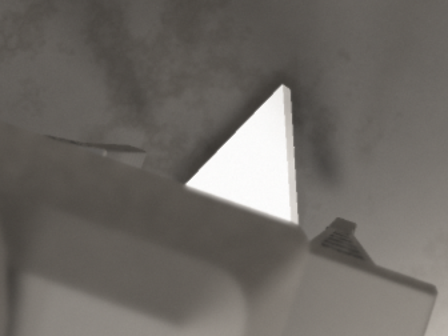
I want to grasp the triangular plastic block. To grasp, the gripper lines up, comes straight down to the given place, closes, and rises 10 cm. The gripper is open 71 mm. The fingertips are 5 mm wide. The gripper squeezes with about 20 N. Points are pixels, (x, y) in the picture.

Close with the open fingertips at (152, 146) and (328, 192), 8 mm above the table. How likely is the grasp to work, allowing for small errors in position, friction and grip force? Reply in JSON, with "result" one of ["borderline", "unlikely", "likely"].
{"result": "likely"}
